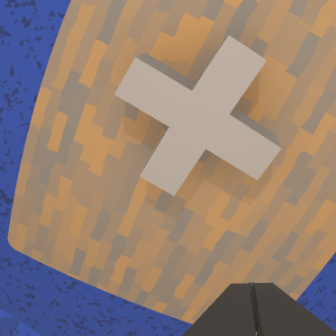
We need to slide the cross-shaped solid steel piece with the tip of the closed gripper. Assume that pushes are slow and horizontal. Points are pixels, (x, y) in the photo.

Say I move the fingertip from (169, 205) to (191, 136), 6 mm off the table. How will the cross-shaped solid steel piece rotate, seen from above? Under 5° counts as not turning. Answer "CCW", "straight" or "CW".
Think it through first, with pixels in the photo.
In the photo, it goes mostly up.
The center of mass is at (200, 114).
The push's line passes through the center of mass.
Pushing up, through the center of mass, slides it with almost no turn.
Answer: straight
